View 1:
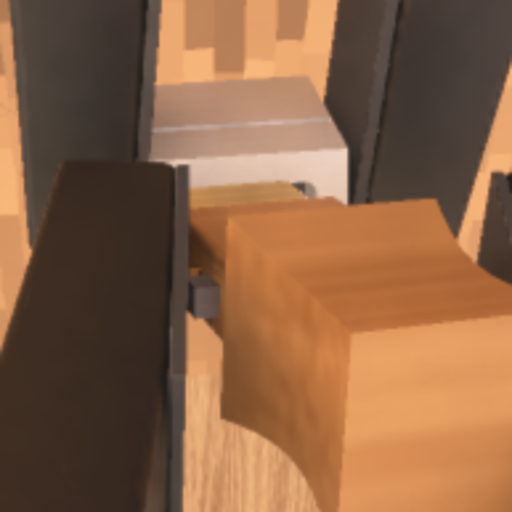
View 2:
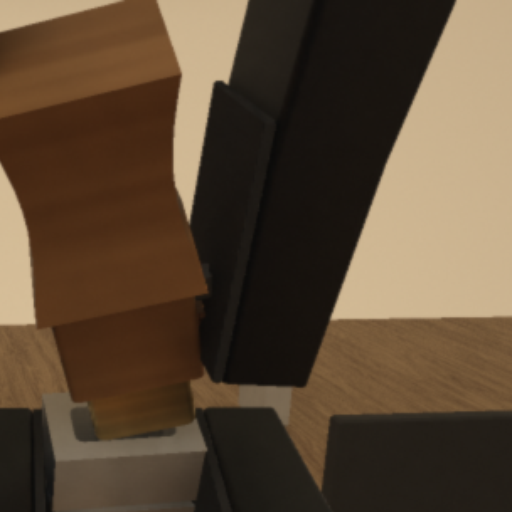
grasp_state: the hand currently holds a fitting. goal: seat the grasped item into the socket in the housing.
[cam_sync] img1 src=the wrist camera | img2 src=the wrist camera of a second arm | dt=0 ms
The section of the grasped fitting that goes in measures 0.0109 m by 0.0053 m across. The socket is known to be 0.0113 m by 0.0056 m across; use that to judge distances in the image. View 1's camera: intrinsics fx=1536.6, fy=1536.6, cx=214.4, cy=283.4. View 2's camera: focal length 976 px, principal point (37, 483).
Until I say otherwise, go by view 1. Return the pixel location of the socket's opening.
(249, 217)
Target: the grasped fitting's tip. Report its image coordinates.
(226, 213)
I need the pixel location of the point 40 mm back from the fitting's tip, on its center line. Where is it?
(457, 431)
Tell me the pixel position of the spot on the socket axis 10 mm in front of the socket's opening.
(263, 262)
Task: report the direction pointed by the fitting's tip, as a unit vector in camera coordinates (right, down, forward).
[-0.34, -0.36, 0.87]
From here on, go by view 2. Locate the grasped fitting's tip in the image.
(144, 416)
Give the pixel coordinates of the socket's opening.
(122, 421)
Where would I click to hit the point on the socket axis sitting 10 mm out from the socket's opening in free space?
(131, 350)
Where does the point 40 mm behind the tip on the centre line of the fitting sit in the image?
(71, 63)
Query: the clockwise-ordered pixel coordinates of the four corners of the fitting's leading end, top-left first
(95, 410), (187, 391), (195, 423), (99, 442)
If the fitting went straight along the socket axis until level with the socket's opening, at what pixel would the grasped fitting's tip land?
(142, 426)
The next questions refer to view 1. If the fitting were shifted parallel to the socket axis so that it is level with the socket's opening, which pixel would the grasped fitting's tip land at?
(225, 207)
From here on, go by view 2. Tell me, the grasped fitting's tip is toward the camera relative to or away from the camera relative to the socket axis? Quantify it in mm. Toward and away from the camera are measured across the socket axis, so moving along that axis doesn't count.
0 mm
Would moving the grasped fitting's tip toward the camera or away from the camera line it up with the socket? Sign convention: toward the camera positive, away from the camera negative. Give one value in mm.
0
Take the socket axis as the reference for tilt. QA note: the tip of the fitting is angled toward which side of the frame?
Right
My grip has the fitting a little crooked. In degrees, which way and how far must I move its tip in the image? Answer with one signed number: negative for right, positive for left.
14°
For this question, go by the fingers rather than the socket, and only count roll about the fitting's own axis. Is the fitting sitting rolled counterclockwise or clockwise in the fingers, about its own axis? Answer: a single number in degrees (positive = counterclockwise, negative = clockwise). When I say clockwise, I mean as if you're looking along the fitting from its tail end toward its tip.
0
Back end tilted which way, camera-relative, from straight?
Toward the camera.
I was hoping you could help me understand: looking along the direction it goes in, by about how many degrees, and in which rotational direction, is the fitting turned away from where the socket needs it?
4° clockwise
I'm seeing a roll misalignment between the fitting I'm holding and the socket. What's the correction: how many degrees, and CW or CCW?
4° CCW
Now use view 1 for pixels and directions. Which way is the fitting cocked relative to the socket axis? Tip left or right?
left
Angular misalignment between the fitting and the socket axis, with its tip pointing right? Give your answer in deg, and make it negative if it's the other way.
-14
